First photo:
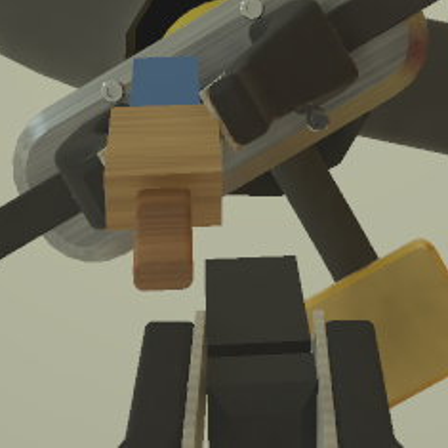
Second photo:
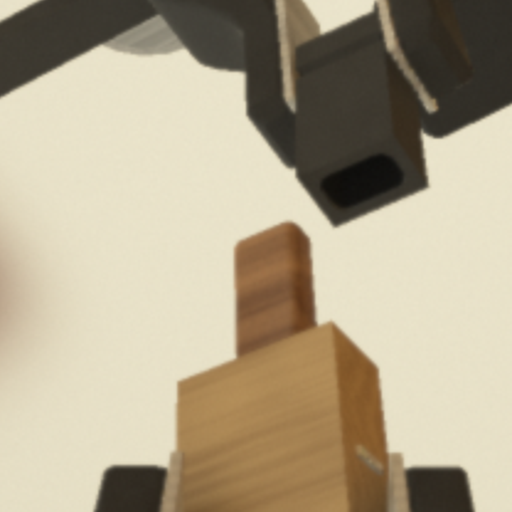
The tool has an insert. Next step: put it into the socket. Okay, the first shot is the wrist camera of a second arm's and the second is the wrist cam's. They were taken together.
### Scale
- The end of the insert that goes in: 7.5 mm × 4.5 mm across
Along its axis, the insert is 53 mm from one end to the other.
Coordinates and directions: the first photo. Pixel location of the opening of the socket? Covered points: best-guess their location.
[250, 286]
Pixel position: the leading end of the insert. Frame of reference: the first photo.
[163, 276]
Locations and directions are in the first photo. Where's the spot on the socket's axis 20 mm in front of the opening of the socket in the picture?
[242, 203]
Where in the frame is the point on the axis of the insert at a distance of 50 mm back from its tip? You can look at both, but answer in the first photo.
[165, 74]
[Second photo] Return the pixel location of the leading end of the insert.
[272, 242]
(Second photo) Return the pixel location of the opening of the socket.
[363, 182]
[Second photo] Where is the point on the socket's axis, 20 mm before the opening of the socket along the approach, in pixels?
[374, 340]
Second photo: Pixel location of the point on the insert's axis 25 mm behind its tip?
[283, 479]
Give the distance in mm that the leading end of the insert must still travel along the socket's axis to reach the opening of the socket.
2.6 mm
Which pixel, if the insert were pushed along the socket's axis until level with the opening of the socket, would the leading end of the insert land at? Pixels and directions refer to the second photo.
[272, 223]
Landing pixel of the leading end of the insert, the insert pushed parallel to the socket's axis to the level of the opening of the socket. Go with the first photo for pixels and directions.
[162, 289]
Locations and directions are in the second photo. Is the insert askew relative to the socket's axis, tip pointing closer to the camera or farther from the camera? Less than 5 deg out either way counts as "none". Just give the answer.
closer
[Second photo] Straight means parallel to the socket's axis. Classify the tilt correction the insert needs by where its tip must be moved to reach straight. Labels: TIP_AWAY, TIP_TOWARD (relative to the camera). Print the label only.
TIP_AWAY
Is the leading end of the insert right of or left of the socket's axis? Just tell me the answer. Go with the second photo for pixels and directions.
left
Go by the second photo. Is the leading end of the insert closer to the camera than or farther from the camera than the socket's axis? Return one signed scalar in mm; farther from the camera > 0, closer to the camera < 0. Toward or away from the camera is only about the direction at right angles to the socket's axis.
5.2
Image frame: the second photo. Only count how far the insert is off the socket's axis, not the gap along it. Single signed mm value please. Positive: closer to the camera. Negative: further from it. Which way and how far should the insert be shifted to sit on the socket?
5.2
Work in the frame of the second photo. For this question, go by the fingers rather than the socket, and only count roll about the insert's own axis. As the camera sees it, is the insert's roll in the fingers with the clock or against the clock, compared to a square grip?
against the clock
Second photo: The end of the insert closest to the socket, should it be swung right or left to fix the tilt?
It should be swung right.
